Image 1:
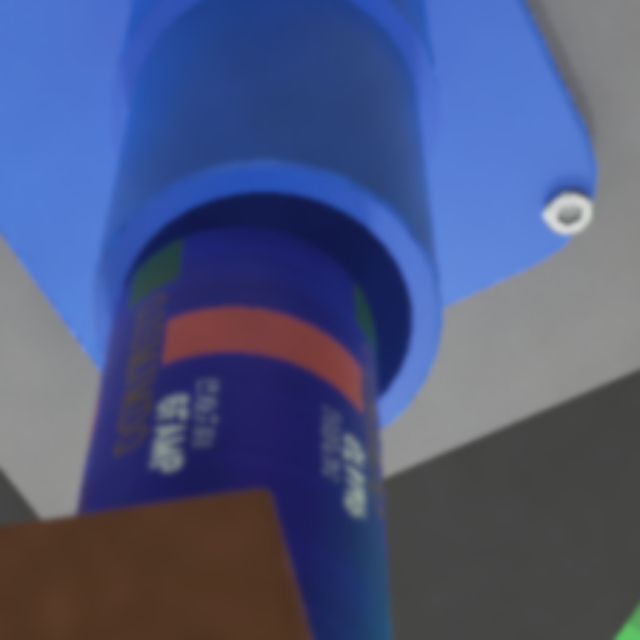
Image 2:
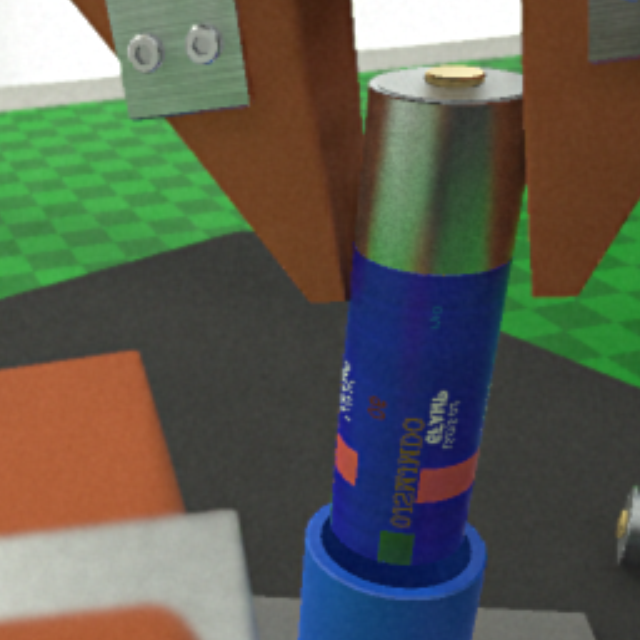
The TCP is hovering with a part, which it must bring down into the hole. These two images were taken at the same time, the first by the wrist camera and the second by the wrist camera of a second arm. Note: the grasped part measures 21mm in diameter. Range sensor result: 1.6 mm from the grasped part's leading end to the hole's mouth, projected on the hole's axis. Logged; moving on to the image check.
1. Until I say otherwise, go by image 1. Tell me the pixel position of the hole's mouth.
(264, 325)
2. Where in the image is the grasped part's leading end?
(242, 344)
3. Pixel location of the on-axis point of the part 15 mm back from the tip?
(235, 453)
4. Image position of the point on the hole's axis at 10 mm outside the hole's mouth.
(261, 395)
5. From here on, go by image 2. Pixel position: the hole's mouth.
(394, 540)
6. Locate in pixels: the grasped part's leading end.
(395, 526)
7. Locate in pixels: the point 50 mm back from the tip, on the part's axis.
(434, 232)
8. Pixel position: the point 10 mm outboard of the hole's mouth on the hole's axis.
(401, 489)
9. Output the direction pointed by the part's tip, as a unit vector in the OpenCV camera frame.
[0.04, 0.86, 0.51]
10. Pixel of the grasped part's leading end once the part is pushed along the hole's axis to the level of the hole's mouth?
(394, 533)
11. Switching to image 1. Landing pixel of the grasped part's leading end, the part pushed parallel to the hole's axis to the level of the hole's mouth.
(242, 333)
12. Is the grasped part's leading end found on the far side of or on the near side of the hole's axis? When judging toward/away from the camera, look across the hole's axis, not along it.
Far side
